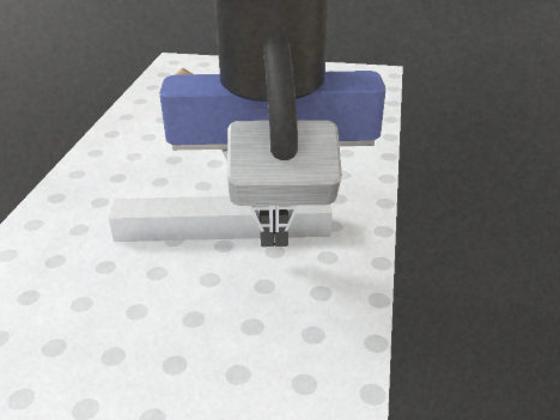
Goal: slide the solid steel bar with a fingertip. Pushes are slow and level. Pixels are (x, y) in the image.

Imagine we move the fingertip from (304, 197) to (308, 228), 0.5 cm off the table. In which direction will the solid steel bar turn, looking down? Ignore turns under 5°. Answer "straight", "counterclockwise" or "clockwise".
clockwise
